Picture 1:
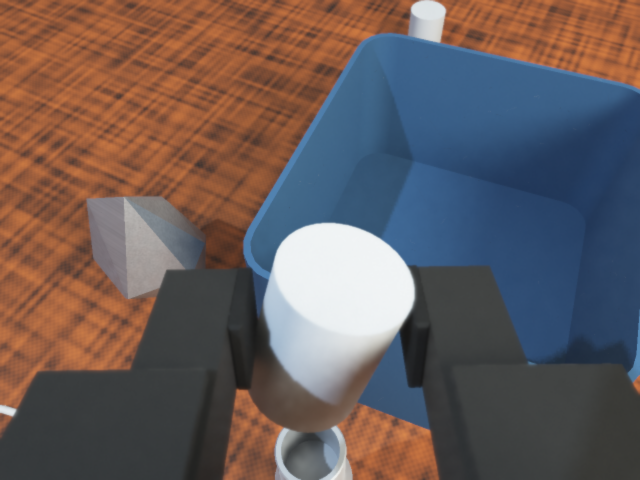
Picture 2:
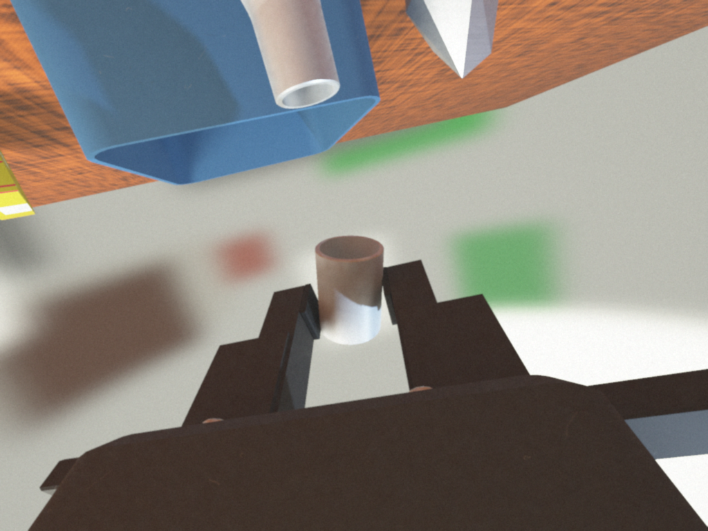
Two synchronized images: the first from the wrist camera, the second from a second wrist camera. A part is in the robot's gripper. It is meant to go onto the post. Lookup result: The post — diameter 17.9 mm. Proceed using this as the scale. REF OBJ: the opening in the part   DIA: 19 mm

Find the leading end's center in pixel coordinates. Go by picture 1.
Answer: (302, 377)
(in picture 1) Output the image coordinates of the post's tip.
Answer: (310, 449)
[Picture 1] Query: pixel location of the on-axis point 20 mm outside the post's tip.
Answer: (307, 423)
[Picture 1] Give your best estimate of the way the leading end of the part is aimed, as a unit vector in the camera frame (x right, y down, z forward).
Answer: [-0.24, 0.70, 0.68]
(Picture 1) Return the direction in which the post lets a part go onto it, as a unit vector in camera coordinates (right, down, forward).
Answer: [0.01, 0.60, 0.80]
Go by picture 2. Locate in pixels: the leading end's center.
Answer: (349, 246)
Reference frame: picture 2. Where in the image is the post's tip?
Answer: (308, 96)
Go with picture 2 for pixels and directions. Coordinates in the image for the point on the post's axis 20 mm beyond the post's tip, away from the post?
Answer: (328, 171)
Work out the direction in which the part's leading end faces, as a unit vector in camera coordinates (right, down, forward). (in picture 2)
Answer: [-0.01, -0.90, -0.43]
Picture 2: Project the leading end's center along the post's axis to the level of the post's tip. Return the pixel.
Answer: (309, 97)
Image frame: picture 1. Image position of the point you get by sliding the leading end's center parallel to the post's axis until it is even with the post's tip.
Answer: (310, 444)
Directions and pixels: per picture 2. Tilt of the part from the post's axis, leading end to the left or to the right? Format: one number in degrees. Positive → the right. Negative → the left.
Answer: 13
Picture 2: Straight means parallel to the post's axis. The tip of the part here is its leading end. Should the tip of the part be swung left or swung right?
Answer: It should be swung left.
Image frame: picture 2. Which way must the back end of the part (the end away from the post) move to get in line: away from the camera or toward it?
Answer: Toward it
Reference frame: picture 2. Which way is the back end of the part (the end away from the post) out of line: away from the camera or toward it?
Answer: Away from the camera
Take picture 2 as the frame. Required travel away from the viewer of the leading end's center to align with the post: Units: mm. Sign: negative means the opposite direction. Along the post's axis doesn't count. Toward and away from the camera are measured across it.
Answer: -1
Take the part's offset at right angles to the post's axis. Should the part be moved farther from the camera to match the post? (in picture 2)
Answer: No
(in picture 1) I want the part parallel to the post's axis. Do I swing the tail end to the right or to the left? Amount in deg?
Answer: 16° left
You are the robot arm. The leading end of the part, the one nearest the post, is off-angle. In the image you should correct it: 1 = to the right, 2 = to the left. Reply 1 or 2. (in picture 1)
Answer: 1
